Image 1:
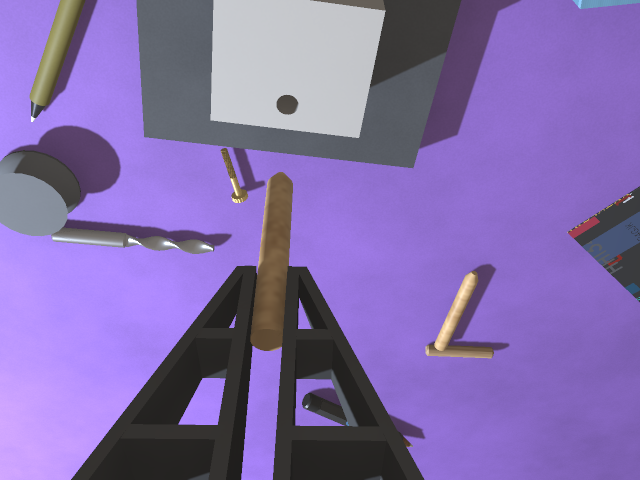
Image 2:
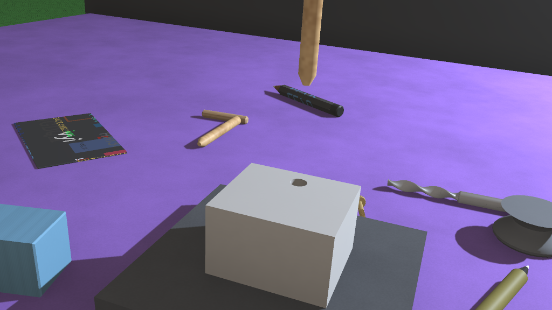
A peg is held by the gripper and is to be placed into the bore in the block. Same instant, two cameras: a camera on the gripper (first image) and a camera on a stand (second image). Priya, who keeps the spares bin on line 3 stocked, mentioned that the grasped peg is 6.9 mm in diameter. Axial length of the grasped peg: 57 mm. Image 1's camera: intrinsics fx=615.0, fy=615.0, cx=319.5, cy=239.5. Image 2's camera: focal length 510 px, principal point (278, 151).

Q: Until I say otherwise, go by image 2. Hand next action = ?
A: Move the peg 1.6 mm farther from the camera. Then slide it straight in.
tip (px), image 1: (280, 176)
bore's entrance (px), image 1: (287, 104)
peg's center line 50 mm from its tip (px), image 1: (269, 315)
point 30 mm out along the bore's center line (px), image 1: (283, 156)
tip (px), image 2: (306, 84)
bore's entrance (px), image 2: (298, 182)
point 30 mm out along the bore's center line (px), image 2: (304, 114)
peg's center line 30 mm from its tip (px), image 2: (313, 3)
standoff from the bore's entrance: 42.2 mm
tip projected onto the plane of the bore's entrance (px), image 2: (297, 184)
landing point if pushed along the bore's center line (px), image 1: (287, 100)
